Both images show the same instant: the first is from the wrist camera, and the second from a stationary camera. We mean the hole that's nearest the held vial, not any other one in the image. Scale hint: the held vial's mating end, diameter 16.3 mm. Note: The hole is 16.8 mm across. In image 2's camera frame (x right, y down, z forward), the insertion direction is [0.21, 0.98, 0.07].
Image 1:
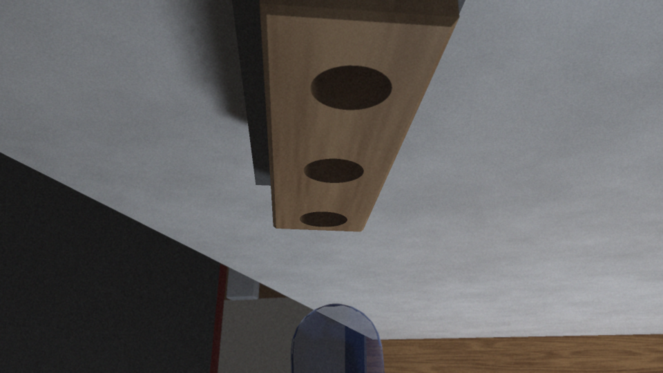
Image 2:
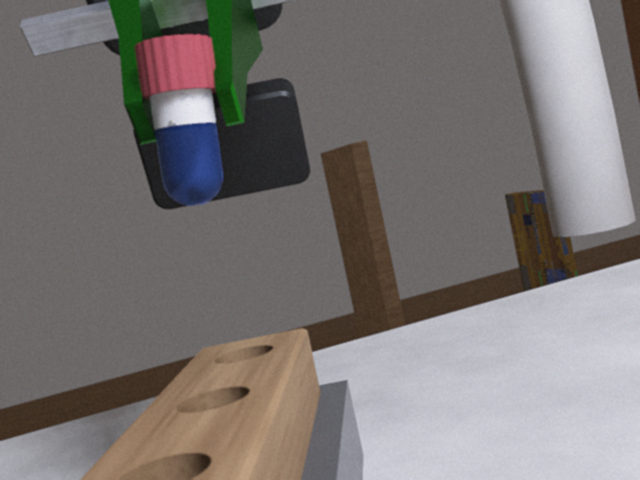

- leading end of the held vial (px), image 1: (333, 305)
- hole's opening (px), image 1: (351, 89)
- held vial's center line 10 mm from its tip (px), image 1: (337, 362)
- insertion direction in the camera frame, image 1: [0.01, -0.93, 0.38]
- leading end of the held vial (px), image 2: (196, 205)
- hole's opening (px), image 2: (244, 354)
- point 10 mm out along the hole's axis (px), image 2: (236, 319)
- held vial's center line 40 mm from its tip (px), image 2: (175, 56)
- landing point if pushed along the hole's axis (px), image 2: (231, 360)
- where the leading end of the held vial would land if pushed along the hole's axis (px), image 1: (336, 101)

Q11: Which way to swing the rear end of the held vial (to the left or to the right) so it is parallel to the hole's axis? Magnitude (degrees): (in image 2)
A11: left, 4.5°

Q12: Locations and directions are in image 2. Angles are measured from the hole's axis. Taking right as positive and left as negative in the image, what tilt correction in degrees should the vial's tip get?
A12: 4.5°

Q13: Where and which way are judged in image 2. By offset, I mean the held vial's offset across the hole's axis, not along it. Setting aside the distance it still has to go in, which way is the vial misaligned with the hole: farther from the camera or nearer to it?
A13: Nearer
